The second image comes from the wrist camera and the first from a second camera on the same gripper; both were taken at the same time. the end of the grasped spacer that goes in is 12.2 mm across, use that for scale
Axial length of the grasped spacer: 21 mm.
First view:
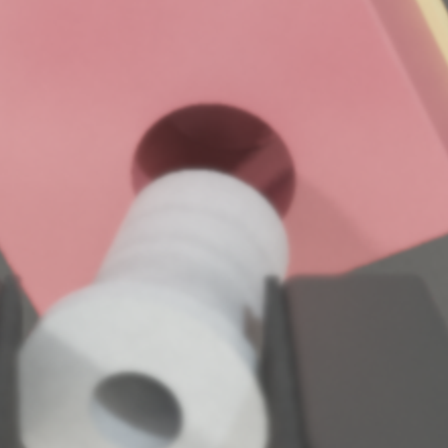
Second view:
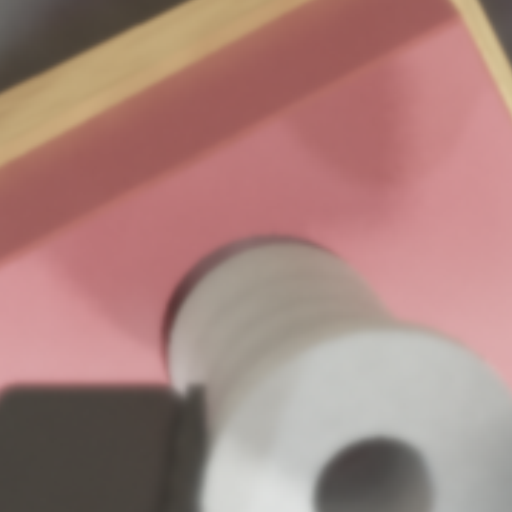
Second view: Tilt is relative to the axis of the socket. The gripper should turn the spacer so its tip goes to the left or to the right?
So the tip goes to the right.
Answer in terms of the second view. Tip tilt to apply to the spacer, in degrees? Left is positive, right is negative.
-6.7°
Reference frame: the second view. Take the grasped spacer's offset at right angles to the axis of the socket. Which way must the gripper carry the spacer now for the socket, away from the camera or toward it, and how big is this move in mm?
Away from the camera, 1.8 mm.
